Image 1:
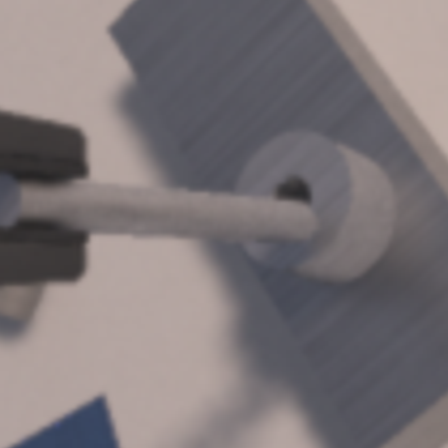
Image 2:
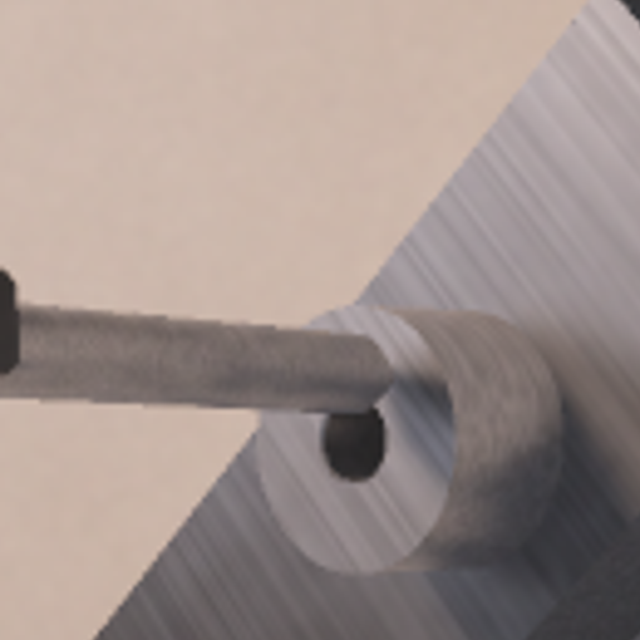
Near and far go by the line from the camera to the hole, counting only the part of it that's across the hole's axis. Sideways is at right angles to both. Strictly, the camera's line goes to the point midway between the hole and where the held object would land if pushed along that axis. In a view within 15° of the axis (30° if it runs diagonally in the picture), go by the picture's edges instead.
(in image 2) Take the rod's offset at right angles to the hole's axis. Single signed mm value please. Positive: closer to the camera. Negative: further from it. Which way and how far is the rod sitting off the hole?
3.9
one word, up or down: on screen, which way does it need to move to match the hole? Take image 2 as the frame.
down
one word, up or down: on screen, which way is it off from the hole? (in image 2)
up
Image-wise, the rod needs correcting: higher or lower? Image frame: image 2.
Lower
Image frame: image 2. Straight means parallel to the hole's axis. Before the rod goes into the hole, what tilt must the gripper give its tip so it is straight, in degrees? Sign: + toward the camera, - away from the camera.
+10.5°
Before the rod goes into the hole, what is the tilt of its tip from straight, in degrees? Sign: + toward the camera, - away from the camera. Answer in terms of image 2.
-10.5°
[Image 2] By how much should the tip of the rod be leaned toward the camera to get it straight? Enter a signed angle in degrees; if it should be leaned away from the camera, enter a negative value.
10.5°
